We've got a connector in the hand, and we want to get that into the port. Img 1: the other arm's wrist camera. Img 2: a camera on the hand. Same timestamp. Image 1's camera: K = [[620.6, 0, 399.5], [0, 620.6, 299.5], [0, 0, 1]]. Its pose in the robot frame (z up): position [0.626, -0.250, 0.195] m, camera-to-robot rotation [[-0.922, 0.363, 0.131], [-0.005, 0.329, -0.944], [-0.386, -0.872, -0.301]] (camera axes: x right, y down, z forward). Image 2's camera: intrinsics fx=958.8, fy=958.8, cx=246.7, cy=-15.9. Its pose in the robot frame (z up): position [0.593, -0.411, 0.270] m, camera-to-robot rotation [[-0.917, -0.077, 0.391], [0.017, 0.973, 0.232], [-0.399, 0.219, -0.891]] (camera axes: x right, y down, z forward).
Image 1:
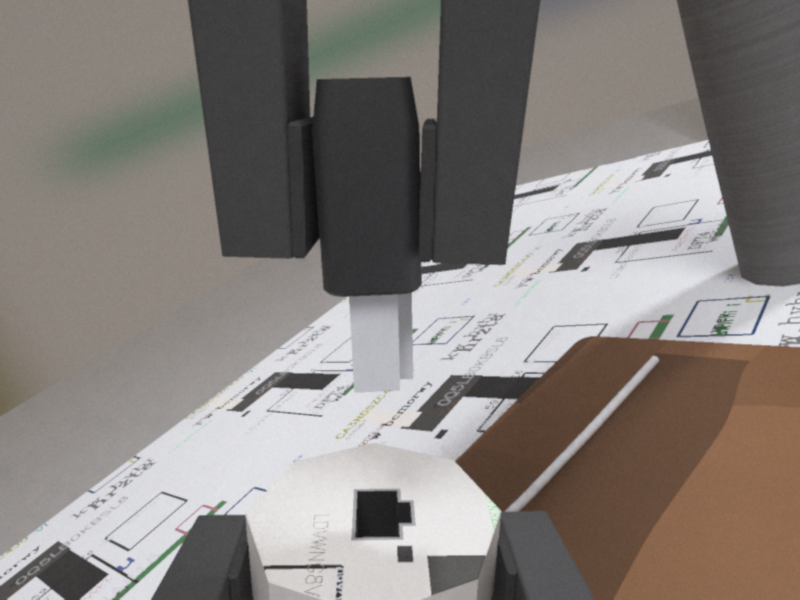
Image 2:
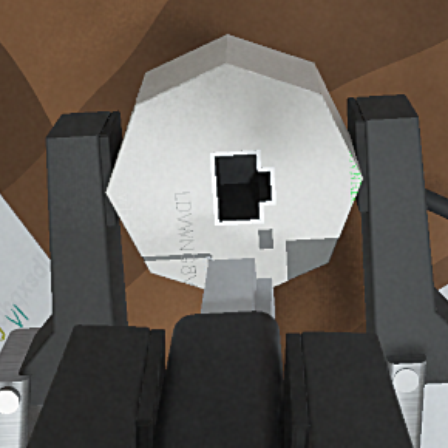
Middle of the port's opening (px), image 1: [377, 513]
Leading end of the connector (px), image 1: [376, 374]
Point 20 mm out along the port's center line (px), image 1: [377, 410]
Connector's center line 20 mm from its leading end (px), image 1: [370, 246]
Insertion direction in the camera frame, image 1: [-0.02, 0.94, 0.33]
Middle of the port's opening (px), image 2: [237, 188]
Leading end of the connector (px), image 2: [235, 294]
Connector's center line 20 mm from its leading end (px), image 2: [227, 384]
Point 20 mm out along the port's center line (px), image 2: [236, 246]
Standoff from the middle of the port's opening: 28 mm
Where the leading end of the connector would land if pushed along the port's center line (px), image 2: [236, 205]
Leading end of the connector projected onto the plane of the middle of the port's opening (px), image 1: [375, 525]

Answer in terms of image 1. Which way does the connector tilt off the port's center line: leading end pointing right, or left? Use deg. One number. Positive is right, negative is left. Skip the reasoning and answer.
2.4

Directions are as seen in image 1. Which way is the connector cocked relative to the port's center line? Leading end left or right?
Right

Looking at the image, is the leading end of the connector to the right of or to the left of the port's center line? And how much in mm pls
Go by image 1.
0 mm

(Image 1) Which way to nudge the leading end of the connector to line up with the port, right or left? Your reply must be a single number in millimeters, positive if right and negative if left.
0

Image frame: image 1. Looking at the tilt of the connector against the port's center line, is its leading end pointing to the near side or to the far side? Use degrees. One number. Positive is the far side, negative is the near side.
0.4

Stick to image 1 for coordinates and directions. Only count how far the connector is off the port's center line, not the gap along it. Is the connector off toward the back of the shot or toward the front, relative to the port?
Toward the front

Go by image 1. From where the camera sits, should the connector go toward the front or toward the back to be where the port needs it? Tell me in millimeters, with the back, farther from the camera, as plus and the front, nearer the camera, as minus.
+3 mm
